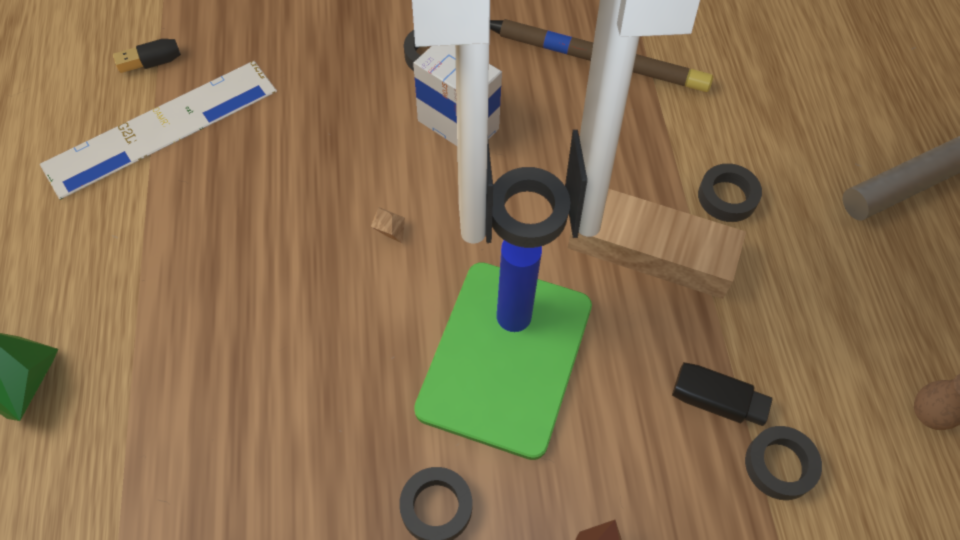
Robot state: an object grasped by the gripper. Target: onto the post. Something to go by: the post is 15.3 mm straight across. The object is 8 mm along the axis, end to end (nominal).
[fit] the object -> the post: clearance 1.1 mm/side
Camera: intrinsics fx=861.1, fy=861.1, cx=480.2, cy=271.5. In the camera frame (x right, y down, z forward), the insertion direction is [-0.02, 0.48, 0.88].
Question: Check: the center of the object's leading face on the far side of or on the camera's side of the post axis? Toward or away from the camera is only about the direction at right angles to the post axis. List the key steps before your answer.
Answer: Lower end at (528, 213), post at (521, 249)
Gap along the axis ≈ 21.7 mm
Pushed straight on, it lands at (524, 244)
Its miss has a component of 5.0 px away from the camera
Scale that way ≈ 2.31 px/mm
Offset = 5.0 / 2.31 = 2.2 mm
Answer: far side
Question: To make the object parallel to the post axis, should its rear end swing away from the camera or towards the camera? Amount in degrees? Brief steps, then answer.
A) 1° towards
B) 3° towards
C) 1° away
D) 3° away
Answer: If it were straight, the object would be seen about 33° from end-on
It's seen about 30° from end-on
Its rear end leans 33 - 30 = 3° towards the camera, so its lower end points away from the camera
Answer: D
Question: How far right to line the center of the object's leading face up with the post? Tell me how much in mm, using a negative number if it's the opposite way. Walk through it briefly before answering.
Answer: Lower end at (528, 213), post at (521, 249)
Gap along the axis ≈ 21.7 mm
Pushed straight on, it lands at (524, 244)
Its miss has a component of 2.1 px right
Scale that way ≈ 2.68 px/mm
Offset = 2.1 / 2.68 = 0.8 mm
Answer: -0.8
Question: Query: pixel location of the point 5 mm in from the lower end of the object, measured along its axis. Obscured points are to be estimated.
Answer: (528, 205)
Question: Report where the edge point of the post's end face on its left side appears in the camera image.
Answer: (501, 246)
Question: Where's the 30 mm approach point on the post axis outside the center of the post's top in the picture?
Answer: (526, 205)
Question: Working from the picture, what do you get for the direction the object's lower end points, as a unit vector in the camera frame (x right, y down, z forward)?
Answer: [-0.02, 0.43, 0.90]
